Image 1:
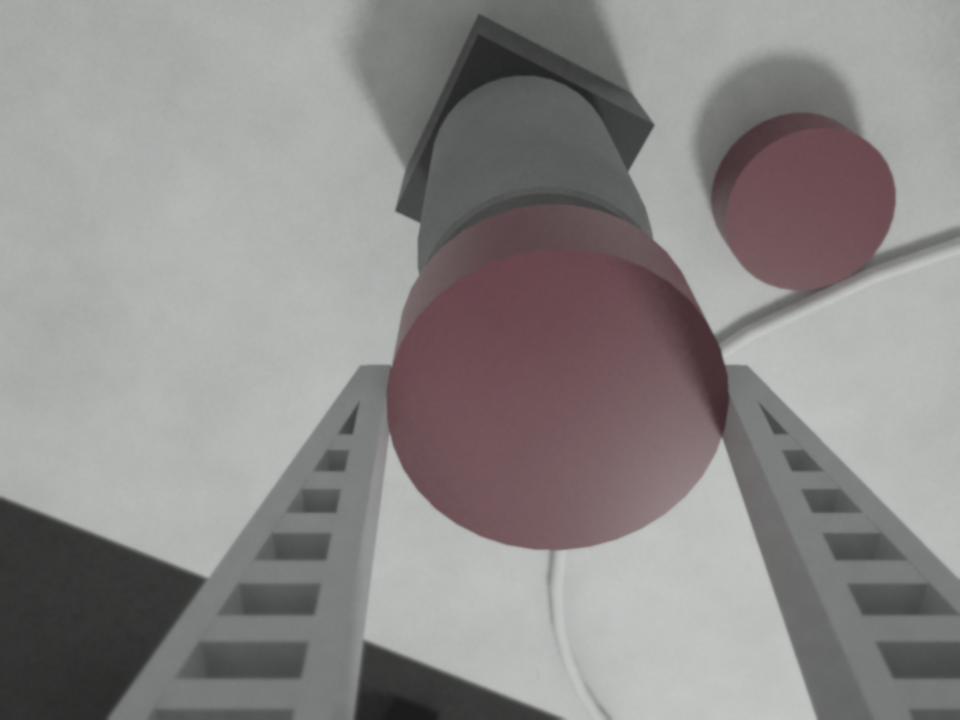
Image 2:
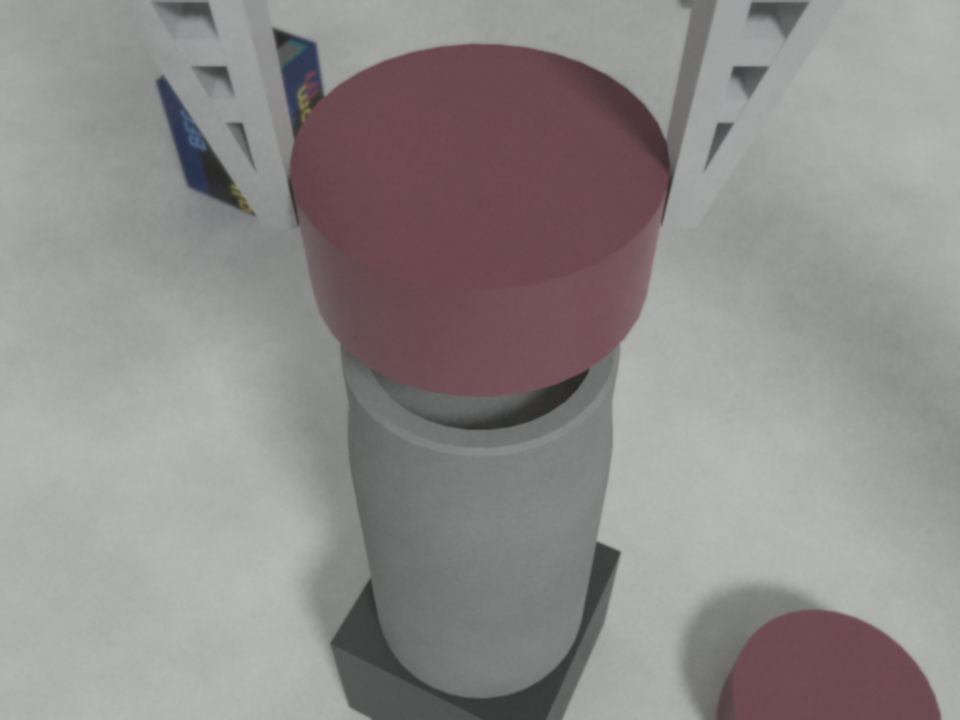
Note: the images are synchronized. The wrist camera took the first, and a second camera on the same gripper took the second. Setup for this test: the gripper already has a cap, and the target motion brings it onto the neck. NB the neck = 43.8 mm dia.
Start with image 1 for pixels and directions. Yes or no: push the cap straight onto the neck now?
Yes. It's lined up and straight, so guide it straight on.
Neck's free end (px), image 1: [542, 310]
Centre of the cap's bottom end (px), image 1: [548, 349]
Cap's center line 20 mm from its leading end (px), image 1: [556, 410]
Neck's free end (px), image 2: [480, 335]
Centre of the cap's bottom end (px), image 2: [480, 264]
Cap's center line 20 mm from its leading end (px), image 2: [479, 153]
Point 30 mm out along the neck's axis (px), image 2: [480, 188]
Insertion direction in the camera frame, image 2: [0.00, 0.63, 0.78]
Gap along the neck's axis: 16 mm
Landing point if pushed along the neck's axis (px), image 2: [480, 335]
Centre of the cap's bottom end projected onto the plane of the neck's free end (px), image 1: [542, 310]
